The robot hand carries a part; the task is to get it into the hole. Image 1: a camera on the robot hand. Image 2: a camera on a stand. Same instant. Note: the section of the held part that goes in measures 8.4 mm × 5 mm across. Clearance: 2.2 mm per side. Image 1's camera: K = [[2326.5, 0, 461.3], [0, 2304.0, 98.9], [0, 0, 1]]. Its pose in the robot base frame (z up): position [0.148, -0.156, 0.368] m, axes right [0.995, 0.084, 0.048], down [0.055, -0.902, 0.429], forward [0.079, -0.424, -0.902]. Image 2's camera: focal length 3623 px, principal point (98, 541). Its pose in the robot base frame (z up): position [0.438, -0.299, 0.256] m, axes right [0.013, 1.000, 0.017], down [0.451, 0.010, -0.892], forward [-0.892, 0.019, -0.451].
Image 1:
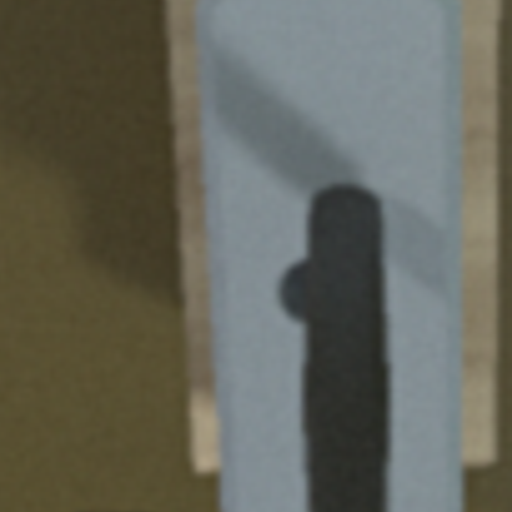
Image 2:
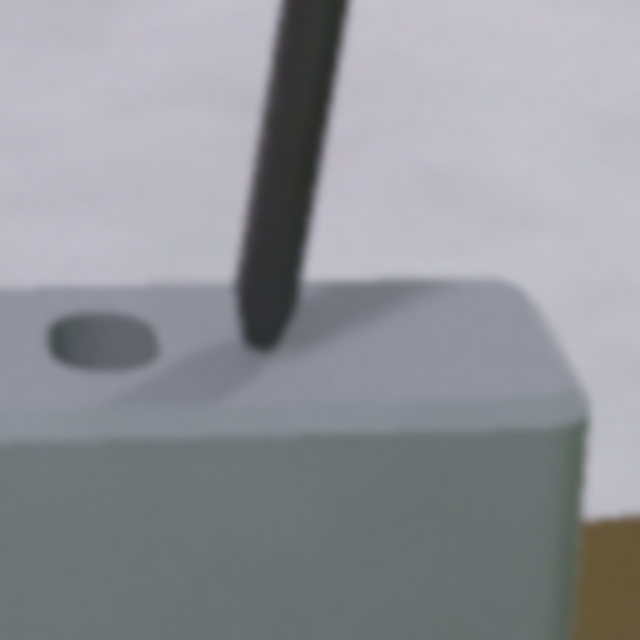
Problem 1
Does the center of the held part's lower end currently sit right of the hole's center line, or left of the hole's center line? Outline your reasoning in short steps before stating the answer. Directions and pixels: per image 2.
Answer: Leading end at (258, 339), hole at (102, 341)
Gap along the axis ≈ 0.7 mm
Pushed straight in, it lands at (258, 346)
Its miss has a component of 155.4 px right
Scale that way ≈ 11.8 px/mm
Offset = 155.4 / 11.8 = 13.2 mm
Final answer: right

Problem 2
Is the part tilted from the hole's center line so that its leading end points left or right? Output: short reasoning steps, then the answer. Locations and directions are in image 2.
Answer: Leading end at (258, 339)
20 mm back along its center line: (295, 117)
If it were straight, that would be at (267, 115)
The difference has a component of 28.5 px right
At about 12.18 px/mm, that's 28.5 / 12.18 = 2.3 mm
Its back end leans asin(2.3 / 20) = 7° that way, so its leading end points left
Final answer: left
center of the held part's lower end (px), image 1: (344, 196)
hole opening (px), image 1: (332, 291)
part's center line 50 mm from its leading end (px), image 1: (346, 386)
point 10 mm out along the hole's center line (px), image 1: (331, 336)
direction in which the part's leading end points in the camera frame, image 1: [-0.05, -0.32, 0.95]
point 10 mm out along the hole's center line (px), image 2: (104, 232)
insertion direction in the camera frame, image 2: [-0.02, 0.89, 0.45]
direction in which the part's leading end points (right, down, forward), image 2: [-0.13, 0.89, 0.44]
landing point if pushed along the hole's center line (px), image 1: (344, 193)
